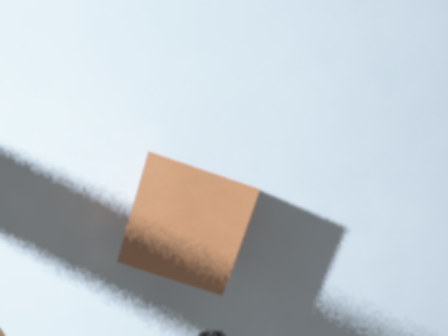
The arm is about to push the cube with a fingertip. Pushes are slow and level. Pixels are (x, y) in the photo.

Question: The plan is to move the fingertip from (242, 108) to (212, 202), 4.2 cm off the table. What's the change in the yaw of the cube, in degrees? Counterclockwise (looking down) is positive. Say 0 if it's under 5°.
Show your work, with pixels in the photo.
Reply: In the photo, it goes mostly down.
The center of mass is at (189, 220).
The push's line passes right of the center of mass.
Pushing down, right of the center of mass, turns it clockwise.
Answer: -7
